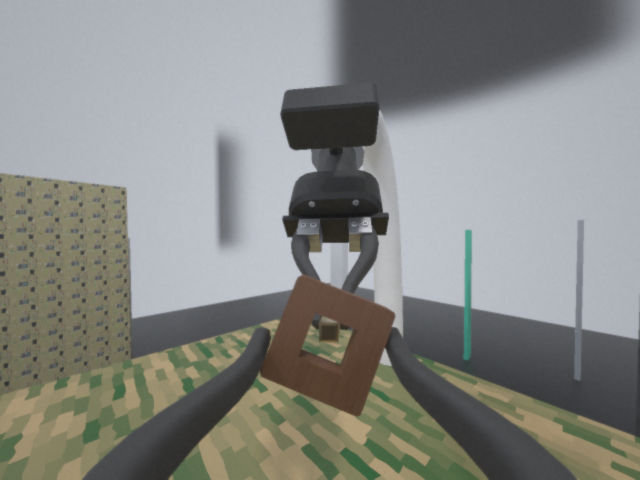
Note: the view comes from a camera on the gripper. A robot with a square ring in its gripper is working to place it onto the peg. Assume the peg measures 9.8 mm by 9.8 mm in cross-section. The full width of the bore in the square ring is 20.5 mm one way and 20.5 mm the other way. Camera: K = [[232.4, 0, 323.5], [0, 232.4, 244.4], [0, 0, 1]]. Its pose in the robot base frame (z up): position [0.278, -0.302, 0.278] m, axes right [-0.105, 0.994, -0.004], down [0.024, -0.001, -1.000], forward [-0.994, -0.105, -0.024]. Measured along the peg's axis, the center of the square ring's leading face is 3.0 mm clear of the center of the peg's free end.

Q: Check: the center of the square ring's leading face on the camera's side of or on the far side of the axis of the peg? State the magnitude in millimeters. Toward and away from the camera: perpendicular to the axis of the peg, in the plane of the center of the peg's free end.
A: Far side, 1 mm
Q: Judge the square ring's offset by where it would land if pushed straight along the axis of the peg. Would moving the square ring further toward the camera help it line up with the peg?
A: Yes
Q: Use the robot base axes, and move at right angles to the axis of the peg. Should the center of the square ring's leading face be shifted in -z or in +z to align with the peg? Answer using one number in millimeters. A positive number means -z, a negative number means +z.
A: -1
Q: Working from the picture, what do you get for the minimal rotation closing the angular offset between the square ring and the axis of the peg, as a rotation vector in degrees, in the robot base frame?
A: [1, 0, -5]
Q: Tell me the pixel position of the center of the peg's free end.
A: [328, 333]
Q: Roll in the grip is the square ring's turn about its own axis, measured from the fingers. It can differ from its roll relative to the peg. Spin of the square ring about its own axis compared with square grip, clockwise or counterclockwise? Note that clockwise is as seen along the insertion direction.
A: Clockwise
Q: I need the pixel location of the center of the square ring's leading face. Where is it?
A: [328, 336]
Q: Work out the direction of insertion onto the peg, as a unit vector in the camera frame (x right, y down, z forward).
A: [0.10, 0.10, 0.99]
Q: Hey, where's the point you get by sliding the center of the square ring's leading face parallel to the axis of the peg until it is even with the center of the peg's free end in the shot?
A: [328, 334]
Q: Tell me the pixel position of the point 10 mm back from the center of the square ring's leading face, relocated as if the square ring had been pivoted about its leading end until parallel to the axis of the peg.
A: [326, 342]
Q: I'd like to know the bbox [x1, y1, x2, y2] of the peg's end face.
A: [321, 325, 335, 340]
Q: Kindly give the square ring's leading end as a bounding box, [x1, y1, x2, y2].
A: [265, 273, 389, 402]
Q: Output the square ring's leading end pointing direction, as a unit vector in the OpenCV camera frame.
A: [0.01, 0.10, 1.00]
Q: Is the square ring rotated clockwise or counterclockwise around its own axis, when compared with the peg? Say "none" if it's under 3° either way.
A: Clockwise
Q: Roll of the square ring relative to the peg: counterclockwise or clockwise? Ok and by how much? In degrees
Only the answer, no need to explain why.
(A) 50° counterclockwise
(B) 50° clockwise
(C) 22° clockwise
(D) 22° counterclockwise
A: C
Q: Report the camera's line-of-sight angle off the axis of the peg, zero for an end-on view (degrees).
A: 16°
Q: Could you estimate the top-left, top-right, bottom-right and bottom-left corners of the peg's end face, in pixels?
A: [321, 325], [335, 325], [335, 340], [321, 340]
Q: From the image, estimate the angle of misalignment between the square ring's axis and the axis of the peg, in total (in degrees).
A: 6°
